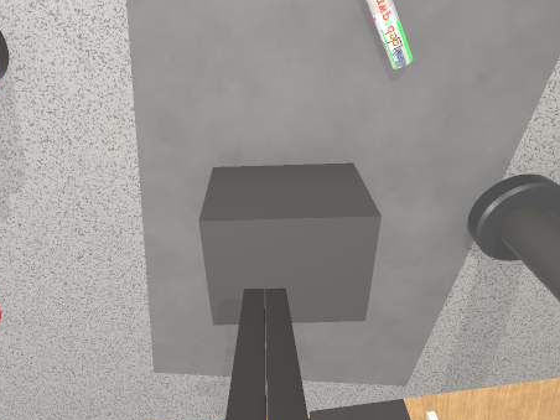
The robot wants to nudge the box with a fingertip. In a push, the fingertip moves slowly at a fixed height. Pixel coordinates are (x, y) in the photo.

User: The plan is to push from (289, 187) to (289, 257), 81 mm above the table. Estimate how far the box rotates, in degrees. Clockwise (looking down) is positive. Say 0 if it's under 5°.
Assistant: 0
